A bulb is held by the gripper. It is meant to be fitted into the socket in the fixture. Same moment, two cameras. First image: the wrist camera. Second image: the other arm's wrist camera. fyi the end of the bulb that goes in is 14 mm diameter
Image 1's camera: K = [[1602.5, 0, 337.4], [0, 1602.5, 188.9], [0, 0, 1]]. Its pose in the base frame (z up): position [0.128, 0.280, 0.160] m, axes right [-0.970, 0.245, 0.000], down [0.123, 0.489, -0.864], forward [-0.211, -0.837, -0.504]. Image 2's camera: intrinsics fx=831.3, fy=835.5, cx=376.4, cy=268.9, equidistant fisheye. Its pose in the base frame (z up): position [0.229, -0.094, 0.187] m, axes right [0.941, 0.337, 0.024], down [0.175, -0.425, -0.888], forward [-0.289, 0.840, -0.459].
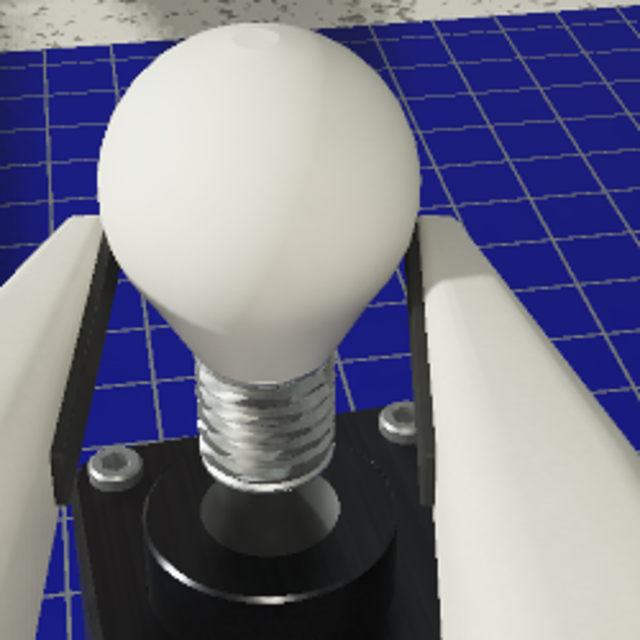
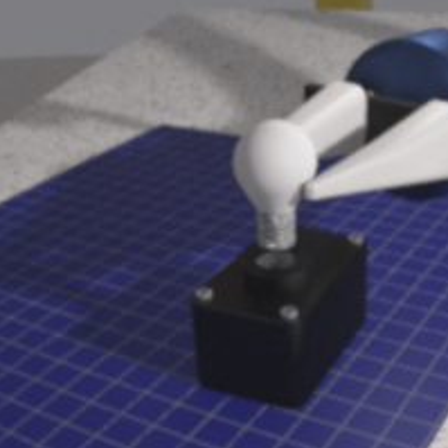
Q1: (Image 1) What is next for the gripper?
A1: It's lined up and straight, so push it straight in.
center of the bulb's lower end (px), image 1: (267, 451)
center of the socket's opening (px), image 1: (270, 507)
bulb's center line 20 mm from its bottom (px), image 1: (262, 287)
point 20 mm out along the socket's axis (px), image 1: (265, 351)
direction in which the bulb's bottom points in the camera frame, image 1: [0.00, 0.86, 0.50]
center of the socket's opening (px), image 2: (277, 260)
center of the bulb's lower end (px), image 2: (276, 242)
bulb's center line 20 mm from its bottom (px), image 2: (275, 191)
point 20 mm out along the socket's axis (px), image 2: (275, 210)
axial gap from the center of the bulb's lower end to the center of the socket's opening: 7.5 mm
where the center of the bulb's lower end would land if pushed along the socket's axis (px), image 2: (277, 260)
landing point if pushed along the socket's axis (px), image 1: (269, 508)

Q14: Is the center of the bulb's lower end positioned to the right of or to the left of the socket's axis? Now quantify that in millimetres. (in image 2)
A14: right, 0.1 mm
